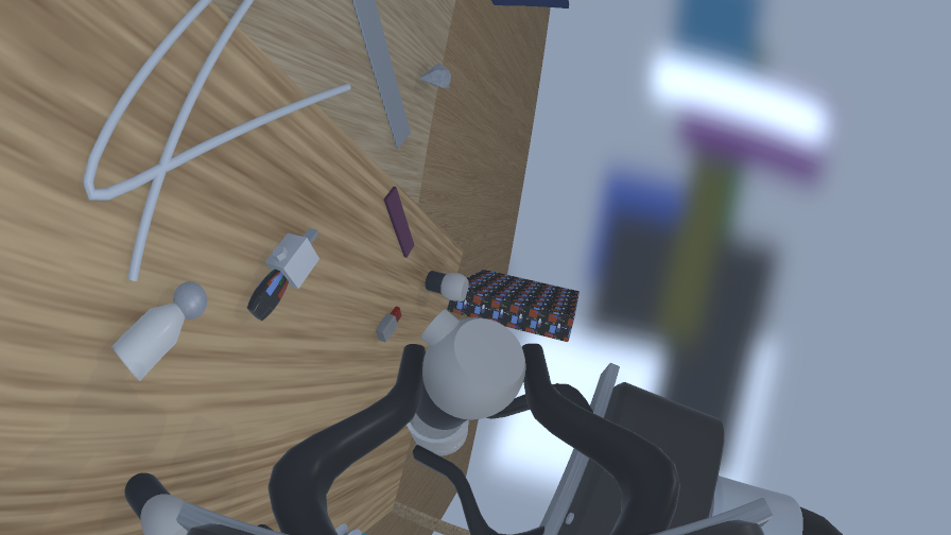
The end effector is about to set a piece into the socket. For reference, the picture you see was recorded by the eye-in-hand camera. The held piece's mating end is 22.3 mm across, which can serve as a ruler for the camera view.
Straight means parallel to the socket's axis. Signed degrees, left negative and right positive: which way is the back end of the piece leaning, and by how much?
+22°

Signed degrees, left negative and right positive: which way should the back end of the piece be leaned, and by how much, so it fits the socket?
-22°

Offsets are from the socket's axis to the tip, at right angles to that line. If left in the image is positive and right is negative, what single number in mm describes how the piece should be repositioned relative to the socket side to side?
+2.4 mm

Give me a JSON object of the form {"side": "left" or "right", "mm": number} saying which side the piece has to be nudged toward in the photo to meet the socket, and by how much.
{"side": "left", "mm": 2.4}

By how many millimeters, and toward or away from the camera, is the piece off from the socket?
2.1 mm toward the camera.

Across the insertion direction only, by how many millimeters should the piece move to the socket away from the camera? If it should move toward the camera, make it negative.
+2.1 mm

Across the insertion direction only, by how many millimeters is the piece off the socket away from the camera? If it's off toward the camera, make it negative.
-2.1 mm
